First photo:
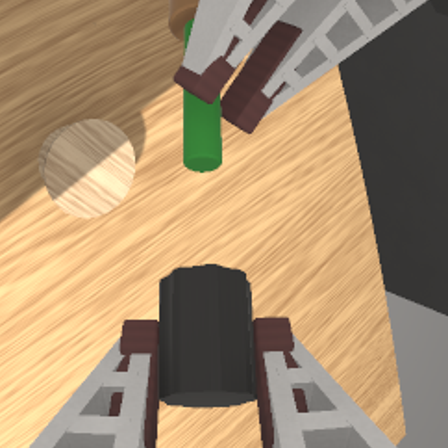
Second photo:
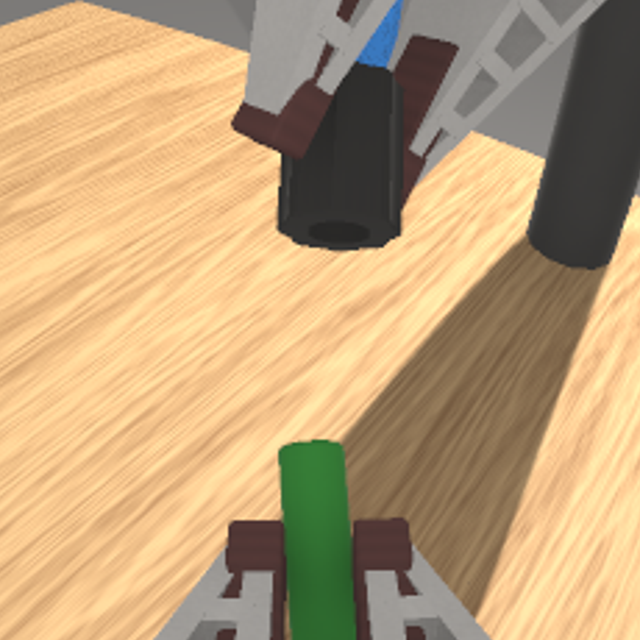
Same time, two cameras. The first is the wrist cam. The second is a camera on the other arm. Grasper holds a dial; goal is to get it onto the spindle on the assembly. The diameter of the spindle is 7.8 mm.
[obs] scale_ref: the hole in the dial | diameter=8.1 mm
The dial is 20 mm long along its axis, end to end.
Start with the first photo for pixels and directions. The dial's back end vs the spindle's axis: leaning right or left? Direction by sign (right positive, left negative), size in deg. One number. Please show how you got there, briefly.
Leading end at (205, 281)
20 mm back along its center line: (208, 399)
If it were straight, that would be at (207, 401)
The difference has a component of 0.2 px right
At about 6.35 px/mm, that's 0.2 / 6.35 = 0.0 mm
Its back end leans asin(0.0 / 20) = 0° that way
So: 0
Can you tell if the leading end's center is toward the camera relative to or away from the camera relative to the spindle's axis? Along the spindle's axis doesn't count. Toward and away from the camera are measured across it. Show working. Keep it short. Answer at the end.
The first photo: leading end at (205, 281), spindle at (202, 164)
The second photo: leading end at (338, 232), spindle at (310, 445)
Let g be the gap along the axis, d the offset away from the first photo's camera, and s the offset to the right in the first photo
s ≈ 0.1 mm
In the first photo it looks 19.6 mm out along the axis: 0.9 g + 0.45 d = 19.6
In the second photo it looks 5.1 mm across the axis (right is positive): -0.78 d - 0.62 s = 5.1
Solving: g = 25.1 mm, d = -6.6 mm
So: Toward
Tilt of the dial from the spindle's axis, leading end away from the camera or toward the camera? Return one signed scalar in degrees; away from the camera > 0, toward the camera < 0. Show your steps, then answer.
If it were straight, the dial would be seen about 76° from end-on
It's seen about 67° from end-on
Its back end leans 76 - 67 = 9° toward the camera, so its leading end points away from the camera
So: 9
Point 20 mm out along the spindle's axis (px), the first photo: (204, 263)
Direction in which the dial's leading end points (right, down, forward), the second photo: [-0.04, 0.96, -0.26]
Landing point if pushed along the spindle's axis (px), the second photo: (355, 436)
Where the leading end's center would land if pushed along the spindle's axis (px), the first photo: (203, 149)
